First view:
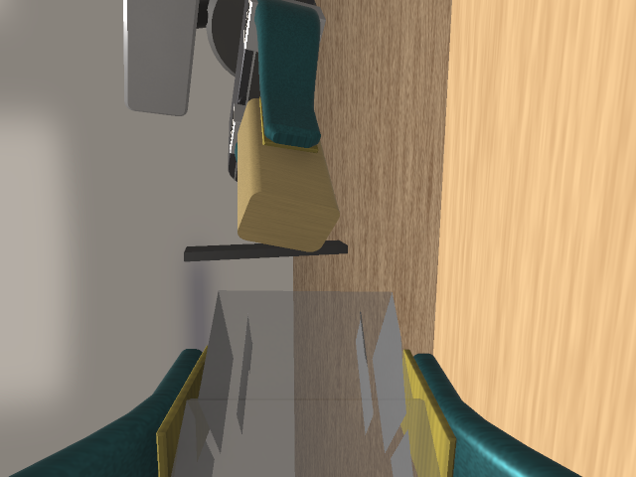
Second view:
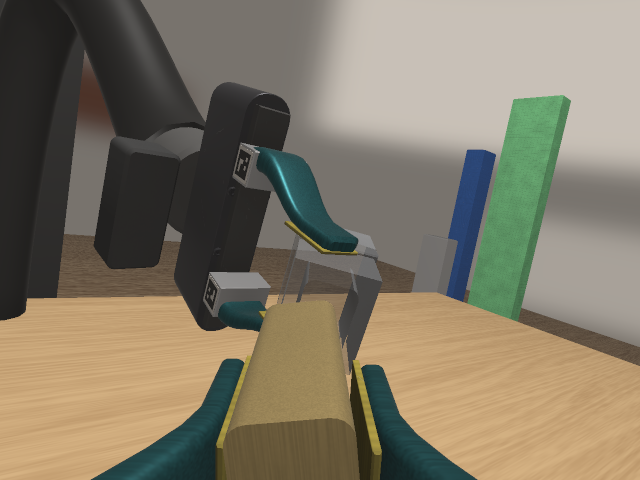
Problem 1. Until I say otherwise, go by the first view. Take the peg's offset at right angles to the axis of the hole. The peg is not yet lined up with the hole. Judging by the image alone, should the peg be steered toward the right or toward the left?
Toward the right
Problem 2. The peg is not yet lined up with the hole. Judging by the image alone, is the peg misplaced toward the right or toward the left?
Toward the left
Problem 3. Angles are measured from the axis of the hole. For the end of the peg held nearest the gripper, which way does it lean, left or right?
left
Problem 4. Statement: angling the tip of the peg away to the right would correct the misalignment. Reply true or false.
false
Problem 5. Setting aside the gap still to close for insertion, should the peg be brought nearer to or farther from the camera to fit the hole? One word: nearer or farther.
farther
